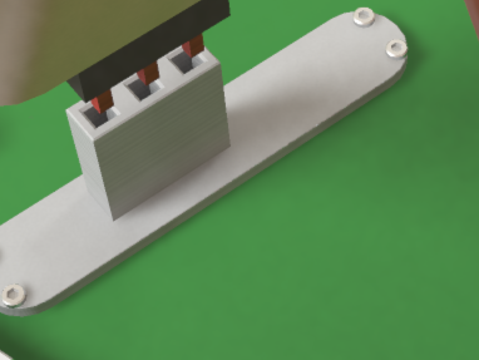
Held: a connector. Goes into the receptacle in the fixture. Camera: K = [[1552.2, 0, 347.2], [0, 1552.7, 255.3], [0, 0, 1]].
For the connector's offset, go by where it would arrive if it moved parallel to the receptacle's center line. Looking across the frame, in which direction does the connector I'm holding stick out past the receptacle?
To the right.

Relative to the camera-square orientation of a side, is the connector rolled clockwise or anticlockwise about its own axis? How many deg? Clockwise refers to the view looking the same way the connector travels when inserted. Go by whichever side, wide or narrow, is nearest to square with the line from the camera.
26° anticlockwise

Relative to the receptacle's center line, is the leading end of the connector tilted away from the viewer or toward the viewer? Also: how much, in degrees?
0°

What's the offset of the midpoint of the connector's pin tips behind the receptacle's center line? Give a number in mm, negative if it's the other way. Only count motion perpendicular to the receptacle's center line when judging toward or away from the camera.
-6.7

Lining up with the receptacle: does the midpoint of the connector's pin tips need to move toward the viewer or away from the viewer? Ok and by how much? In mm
6.7 mm away

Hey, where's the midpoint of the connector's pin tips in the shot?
[148, 76]

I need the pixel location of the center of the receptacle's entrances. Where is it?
[143, 85]

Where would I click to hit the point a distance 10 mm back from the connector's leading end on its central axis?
[143, 48]

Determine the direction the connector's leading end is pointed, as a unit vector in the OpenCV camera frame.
[0.00, 0.50, 0.86]

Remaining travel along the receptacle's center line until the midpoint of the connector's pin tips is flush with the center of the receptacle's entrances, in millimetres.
11.6 mm

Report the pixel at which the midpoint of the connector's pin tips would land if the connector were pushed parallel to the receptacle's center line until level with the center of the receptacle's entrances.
[154, 107]

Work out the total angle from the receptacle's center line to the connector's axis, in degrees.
0
